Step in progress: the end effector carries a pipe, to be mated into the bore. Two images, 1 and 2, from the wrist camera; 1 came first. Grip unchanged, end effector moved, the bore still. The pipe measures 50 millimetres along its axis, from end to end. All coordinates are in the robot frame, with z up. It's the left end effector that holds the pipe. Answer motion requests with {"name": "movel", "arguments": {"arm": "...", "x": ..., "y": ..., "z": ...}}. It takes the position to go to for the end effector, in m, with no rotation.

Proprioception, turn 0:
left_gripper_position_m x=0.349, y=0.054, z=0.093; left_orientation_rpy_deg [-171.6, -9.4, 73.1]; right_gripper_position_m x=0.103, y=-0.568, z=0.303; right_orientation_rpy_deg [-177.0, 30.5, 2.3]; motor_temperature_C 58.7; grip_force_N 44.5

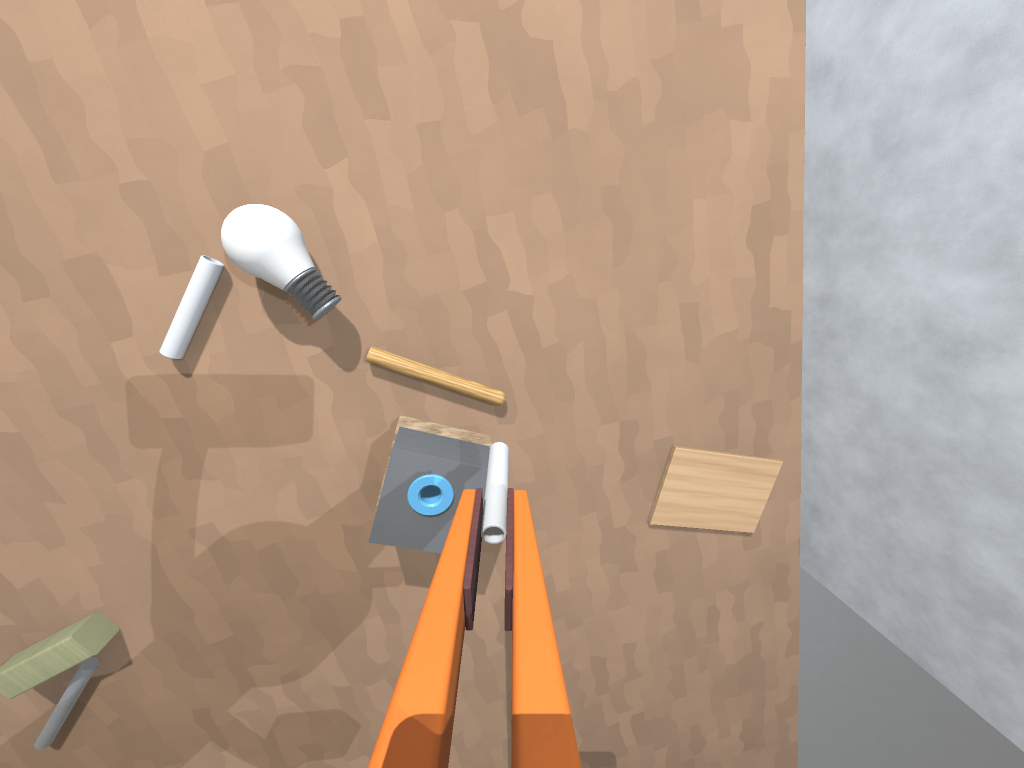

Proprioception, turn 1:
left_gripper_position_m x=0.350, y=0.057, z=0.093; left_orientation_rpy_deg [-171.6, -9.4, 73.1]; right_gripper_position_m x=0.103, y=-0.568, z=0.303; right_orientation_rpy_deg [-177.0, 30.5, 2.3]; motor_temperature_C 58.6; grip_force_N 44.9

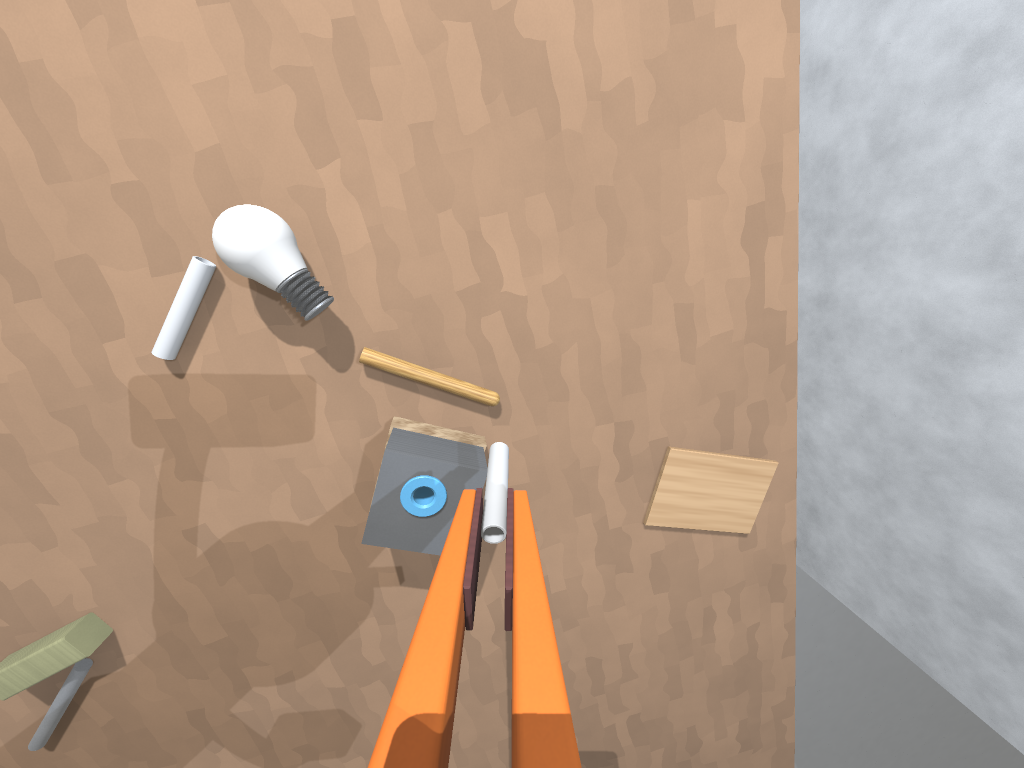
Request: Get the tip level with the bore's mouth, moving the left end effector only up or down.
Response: {"name": "movel", "arguments": {"arm": "left", "x": 0.350, "y": 0.057, "z": 0.086}}
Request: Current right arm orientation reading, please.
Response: [-177.0, 30.5, 2.3]
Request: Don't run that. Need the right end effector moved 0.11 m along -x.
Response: {"name": "movel", "arguments": {"arm": "right", "x": -0.007, "y": -0.568, "z": 0.303}}
